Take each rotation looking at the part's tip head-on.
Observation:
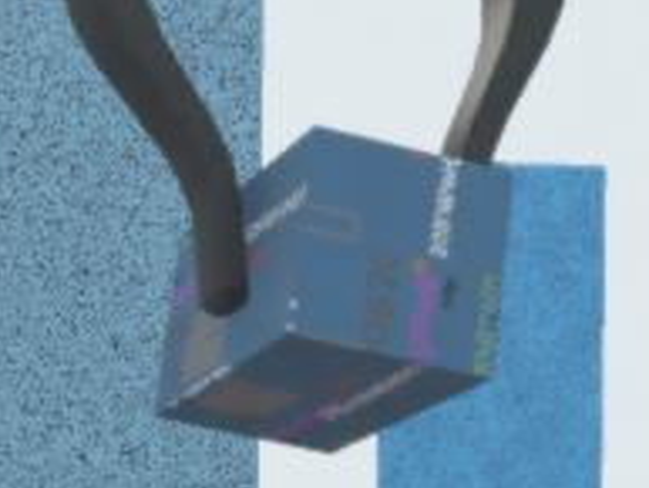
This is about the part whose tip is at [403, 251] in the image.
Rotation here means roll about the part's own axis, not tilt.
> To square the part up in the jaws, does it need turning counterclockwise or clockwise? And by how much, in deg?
counterclockwise, 13 deg
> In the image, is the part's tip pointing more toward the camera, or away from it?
toward
